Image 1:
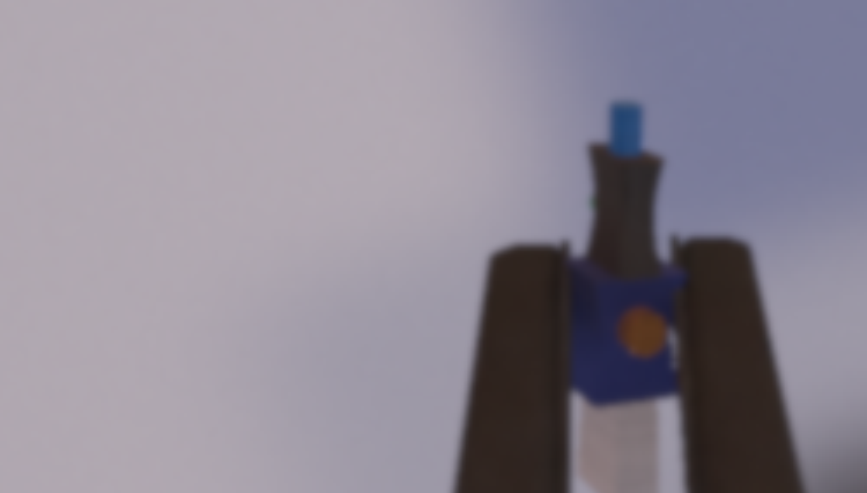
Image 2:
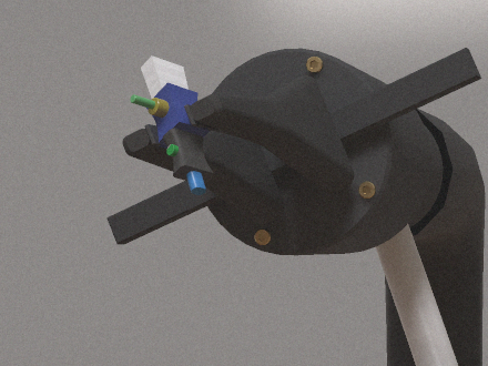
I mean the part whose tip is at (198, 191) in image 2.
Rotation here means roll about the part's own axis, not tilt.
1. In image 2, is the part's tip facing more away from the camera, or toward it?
toward
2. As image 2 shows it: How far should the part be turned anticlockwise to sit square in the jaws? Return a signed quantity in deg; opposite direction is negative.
-23
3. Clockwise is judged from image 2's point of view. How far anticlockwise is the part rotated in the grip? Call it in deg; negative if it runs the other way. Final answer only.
23
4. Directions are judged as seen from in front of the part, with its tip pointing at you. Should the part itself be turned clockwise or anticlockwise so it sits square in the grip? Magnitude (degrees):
clockwise, 23°
